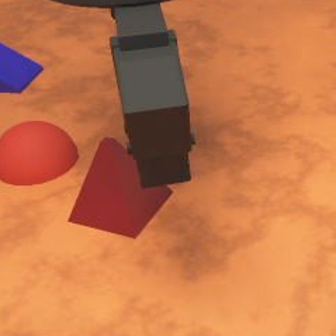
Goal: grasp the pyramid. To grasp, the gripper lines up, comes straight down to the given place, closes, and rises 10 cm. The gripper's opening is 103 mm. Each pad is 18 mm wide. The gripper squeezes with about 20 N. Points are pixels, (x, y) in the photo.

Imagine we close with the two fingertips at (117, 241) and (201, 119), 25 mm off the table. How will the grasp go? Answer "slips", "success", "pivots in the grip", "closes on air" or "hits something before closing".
closes on air
